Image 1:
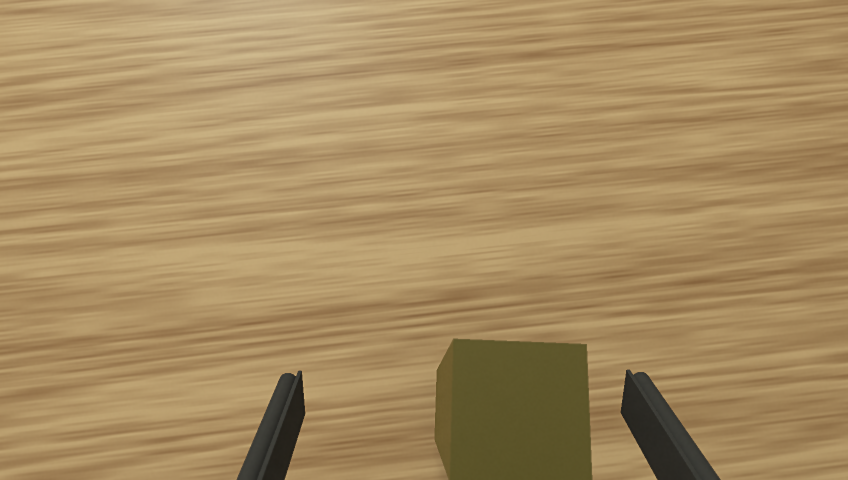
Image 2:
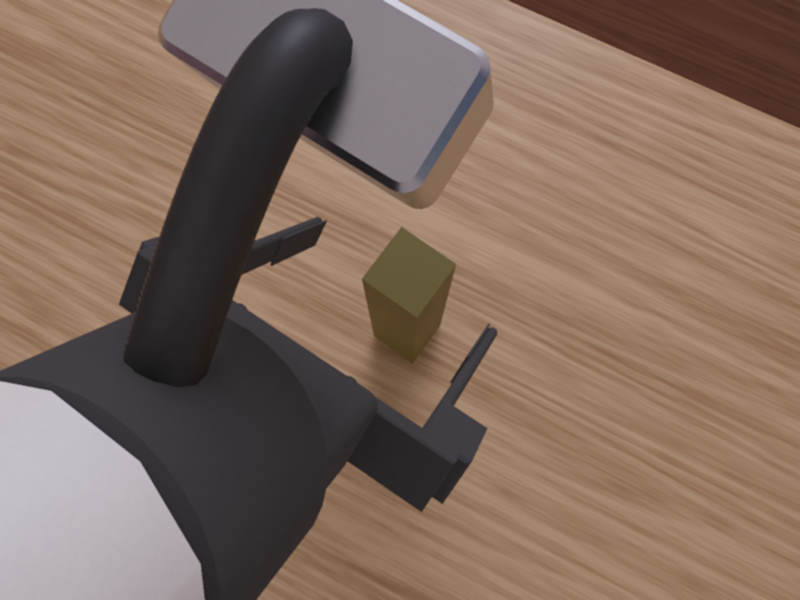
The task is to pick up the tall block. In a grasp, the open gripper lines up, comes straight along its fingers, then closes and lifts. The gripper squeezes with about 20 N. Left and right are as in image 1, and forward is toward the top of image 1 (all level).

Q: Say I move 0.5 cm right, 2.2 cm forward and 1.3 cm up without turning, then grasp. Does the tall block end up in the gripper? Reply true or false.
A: true

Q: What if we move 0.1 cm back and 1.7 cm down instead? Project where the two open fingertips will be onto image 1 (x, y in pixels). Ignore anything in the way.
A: [316, 398] and [600, 397]

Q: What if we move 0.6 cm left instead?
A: [276, 392] and [595, 391]

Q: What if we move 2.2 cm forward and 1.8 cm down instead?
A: [321, 309] and [592, 309]
